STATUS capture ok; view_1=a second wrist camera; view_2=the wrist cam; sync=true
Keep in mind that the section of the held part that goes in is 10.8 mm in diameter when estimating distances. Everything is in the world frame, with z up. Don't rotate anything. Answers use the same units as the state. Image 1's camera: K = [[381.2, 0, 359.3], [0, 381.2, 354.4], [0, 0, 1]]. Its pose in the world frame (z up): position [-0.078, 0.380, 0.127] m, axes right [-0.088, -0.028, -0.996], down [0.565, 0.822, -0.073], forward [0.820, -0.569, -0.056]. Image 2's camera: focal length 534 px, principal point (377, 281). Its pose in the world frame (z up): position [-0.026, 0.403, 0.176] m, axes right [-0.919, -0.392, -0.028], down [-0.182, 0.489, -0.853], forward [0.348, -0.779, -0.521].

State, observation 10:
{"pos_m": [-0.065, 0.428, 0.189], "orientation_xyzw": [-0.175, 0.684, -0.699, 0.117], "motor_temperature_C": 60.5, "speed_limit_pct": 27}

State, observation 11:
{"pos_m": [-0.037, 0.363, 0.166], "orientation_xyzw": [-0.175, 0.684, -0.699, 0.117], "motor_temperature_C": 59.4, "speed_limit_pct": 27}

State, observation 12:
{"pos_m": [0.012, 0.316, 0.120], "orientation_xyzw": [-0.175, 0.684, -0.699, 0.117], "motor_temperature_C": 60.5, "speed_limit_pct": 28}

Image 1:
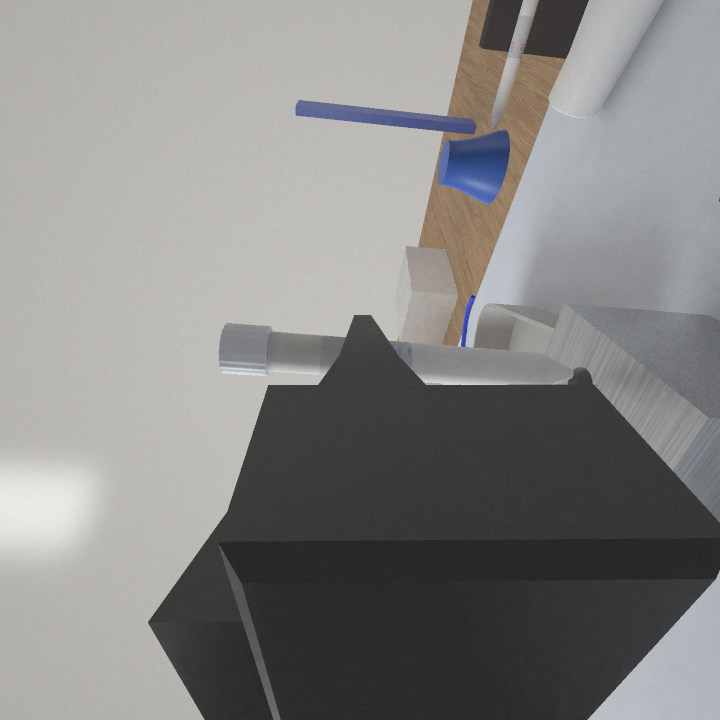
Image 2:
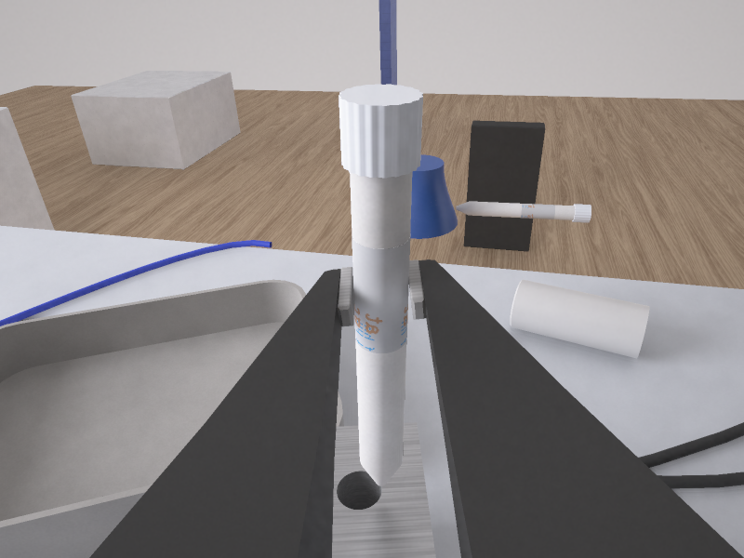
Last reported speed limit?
28%
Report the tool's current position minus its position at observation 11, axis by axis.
[0.049, -0.047, -0.046]
